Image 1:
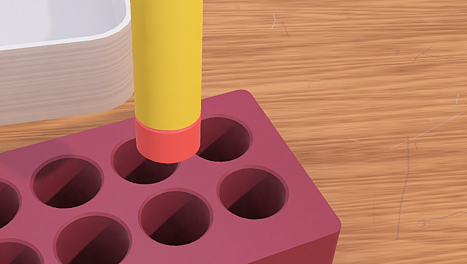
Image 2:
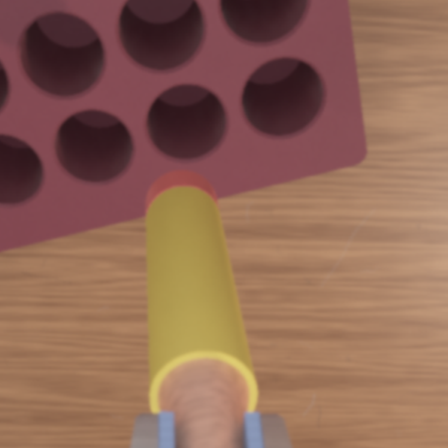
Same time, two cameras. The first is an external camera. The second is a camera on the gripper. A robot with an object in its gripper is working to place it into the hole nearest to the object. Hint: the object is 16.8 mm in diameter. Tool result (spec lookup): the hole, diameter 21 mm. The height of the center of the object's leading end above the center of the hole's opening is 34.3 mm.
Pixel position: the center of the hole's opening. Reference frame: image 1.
(175, 215)
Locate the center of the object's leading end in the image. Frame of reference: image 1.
(168, 145)
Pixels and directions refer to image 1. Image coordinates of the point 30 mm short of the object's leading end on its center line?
(167, 47)
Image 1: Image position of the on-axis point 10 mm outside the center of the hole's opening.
(175, 193)
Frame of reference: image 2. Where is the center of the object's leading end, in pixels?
(180, 202)
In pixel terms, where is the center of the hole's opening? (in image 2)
(186, 124)
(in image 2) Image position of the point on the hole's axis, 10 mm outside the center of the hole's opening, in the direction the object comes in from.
(187, 141)
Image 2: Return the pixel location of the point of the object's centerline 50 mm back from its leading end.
(192, 304)
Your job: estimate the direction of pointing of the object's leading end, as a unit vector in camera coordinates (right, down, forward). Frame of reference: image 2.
[-0.02, -0.52, 0.85]
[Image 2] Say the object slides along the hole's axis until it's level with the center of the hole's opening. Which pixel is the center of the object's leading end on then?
(176, 138)
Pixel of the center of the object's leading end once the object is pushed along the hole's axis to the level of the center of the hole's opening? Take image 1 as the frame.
(168, 227)
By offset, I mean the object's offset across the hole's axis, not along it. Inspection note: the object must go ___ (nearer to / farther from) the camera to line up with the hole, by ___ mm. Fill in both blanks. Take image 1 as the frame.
Farther from, 4.3 mm
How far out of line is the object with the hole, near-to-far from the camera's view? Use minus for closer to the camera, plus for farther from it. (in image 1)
-4.3 mm
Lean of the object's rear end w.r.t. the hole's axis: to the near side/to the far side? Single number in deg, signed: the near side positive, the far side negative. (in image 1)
-7.6
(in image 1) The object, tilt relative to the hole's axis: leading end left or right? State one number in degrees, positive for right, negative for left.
+0.3
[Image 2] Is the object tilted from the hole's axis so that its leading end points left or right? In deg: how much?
left, 1.2 deg
